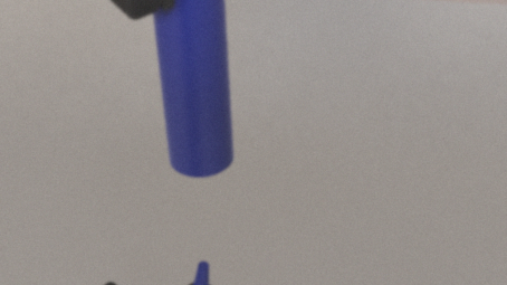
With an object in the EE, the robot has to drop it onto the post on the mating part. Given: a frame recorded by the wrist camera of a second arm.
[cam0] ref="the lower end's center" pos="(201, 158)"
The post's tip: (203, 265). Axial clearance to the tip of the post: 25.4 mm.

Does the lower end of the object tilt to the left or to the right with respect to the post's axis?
Right

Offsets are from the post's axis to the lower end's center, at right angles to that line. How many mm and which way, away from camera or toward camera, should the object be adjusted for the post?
0.9 mm toward the camera.

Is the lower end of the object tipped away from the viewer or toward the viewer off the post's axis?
Toward

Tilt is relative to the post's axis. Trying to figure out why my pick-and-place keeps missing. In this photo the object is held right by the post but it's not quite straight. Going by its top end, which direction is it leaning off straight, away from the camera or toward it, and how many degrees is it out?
Away from the camera, 8°

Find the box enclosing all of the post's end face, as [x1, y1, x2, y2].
[197, 260, 209, 270]

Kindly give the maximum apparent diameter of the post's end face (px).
12 px

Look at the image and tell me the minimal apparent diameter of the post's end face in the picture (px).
9 px

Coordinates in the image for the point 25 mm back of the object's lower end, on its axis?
(189, 13)

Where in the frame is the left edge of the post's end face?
(197, 264)

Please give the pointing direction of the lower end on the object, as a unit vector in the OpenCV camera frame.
[0.10, 0.79, 0.61]

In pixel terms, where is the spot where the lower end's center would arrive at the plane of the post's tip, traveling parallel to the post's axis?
(191, 259)

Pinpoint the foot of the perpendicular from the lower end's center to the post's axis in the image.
(215, 164)
